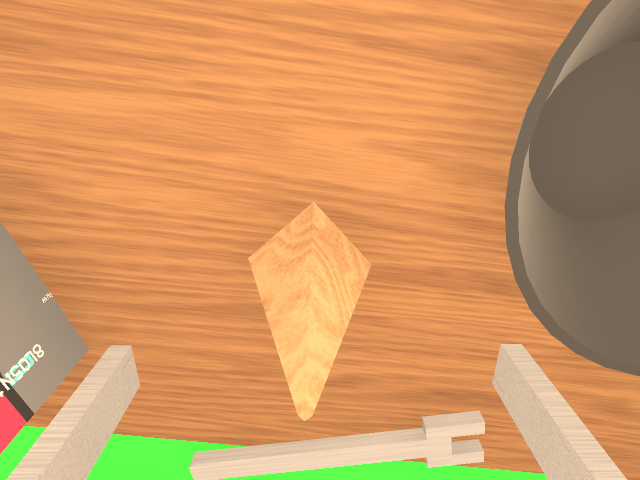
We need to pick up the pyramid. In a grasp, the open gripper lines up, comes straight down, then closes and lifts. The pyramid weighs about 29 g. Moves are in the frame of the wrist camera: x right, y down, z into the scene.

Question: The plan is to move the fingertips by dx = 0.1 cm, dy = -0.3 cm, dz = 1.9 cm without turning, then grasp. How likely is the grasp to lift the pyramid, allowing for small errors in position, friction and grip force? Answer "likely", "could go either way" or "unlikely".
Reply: likely
